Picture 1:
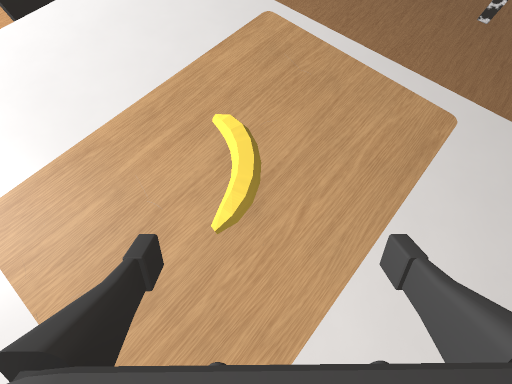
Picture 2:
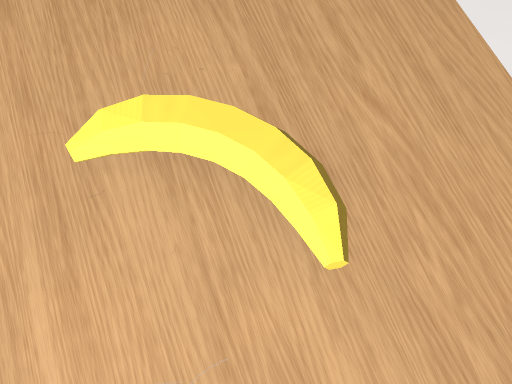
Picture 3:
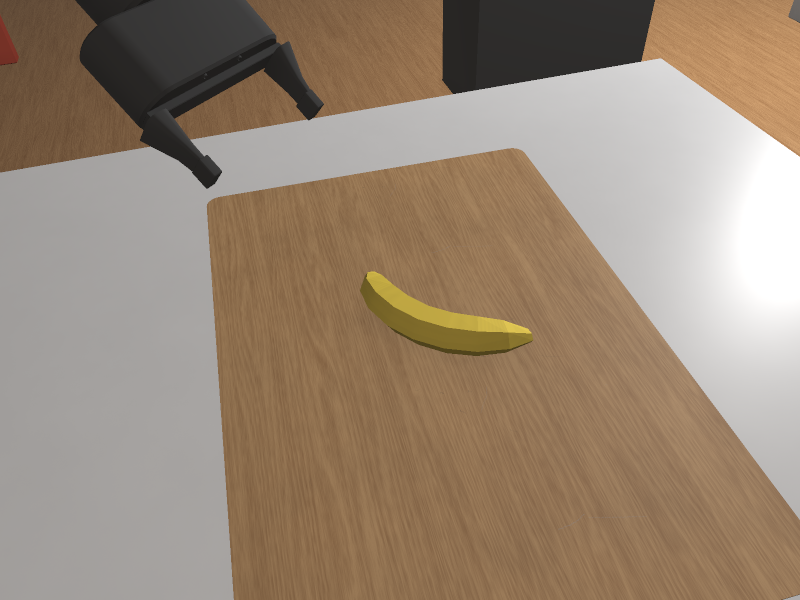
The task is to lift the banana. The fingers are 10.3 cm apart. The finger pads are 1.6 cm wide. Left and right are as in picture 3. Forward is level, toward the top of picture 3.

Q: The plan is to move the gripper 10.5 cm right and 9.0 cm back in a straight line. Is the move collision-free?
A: Yes
